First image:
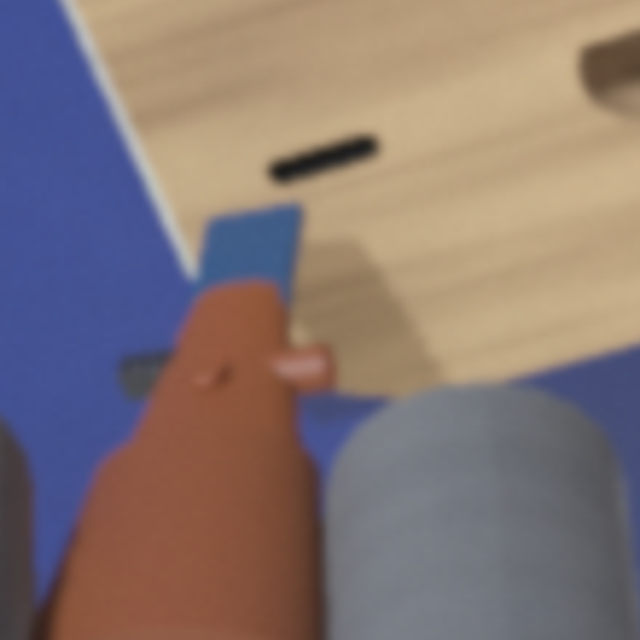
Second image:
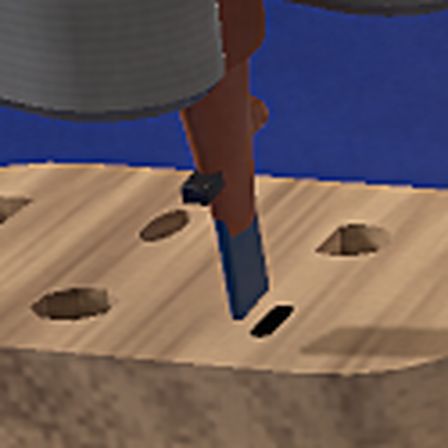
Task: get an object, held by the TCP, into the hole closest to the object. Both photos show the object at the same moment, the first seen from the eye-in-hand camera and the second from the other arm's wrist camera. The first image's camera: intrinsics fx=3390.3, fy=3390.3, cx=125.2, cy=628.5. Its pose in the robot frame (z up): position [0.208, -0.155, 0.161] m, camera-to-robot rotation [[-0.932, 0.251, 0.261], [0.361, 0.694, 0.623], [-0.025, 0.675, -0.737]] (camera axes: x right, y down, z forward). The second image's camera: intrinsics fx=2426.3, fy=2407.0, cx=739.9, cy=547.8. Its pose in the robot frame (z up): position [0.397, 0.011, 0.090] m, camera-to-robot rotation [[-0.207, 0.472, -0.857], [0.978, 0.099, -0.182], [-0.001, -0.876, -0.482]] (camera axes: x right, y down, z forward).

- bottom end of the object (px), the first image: (256, 216)
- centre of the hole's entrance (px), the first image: (323, 159)
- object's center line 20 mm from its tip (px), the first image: (207, 476)
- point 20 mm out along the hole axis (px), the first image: (331, 402)
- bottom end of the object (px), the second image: (250, 303)
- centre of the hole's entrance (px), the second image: (272, 321)
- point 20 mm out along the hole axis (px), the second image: (246, 67)
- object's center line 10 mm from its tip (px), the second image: (230, 182)
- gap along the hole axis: 3.0 mm
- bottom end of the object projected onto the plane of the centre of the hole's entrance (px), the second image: (254, 340)
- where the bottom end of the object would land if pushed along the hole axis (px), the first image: (255, 181)

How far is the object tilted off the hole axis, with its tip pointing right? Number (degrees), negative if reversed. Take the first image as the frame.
6.8

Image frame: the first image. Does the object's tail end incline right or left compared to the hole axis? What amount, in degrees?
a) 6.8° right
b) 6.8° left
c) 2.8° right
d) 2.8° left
b

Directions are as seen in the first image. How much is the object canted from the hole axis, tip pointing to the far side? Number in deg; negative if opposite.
-2.0

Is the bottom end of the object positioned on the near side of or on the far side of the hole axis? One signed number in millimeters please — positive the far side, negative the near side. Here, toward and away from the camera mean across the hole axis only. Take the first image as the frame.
1.3

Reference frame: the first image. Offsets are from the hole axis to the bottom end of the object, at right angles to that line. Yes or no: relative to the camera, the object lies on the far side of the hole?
Yes

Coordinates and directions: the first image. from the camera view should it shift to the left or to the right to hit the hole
to the right

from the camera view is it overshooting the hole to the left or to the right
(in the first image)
to the left

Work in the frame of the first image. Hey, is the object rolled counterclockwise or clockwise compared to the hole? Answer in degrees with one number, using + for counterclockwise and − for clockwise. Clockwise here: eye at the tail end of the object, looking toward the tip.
-3.2

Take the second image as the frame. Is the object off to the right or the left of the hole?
It's off to the left.
